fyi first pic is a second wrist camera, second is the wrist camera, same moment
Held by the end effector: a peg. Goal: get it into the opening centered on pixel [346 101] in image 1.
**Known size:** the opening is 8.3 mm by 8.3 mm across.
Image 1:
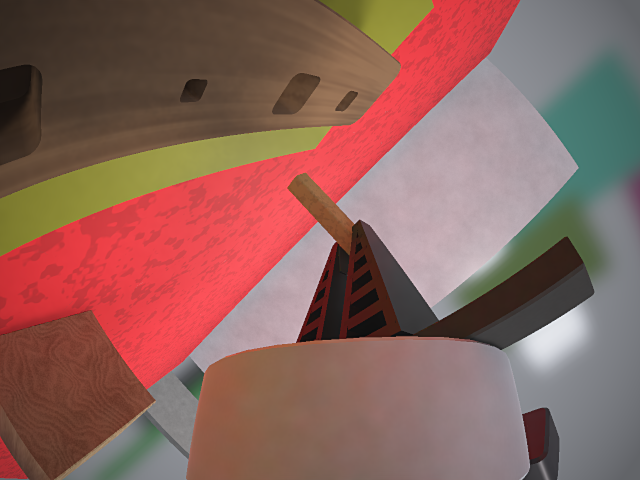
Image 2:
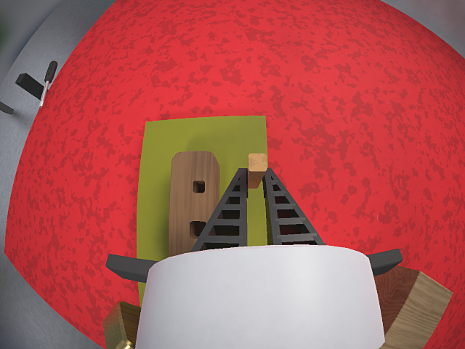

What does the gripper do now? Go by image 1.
Move the peg 31.9 mm right and 15.6 mm toward the camera. Then guide it straight in.
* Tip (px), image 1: (296, 180)
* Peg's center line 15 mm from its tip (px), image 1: (323, 209)
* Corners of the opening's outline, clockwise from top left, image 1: (349, 90), (359, 92), (344, 111), (333, 110)
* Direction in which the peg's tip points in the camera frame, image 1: [-0.67, -0.73, 0.07]
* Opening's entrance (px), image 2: (198, 186)
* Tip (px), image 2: (252, 182)
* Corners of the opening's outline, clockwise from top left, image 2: (193, 180), (205, 180), (204, 192), (192, 192)
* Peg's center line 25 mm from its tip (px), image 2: (254, 175)
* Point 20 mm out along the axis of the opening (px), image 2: (191, 181)
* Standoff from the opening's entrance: 2.4 mm
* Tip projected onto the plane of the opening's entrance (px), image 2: (252, 183)
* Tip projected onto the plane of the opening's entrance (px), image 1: (292, 176)
